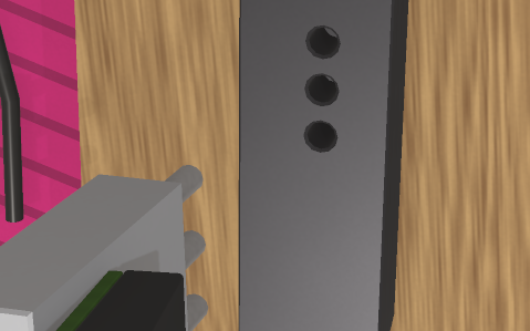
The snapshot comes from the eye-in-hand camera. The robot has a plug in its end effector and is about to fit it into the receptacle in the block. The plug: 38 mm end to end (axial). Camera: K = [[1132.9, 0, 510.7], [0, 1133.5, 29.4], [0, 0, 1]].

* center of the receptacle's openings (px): [321, 89]
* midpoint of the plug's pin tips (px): [192, 243]
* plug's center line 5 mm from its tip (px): [172, 263]
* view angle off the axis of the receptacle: 23 degrees
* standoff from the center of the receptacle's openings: 54.8 mm
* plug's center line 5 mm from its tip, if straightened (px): [177, 263]
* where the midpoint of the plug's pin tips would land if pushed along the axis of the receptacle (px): [306, 88]

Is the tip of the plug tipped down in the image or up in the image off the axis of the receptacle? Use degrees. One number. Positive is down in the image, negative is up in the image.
1

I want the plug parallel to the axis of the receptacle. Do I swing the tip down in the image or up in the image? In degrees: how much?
1 degree up

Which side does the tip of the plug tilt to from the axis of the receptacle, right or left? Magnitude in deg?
6 degrees right
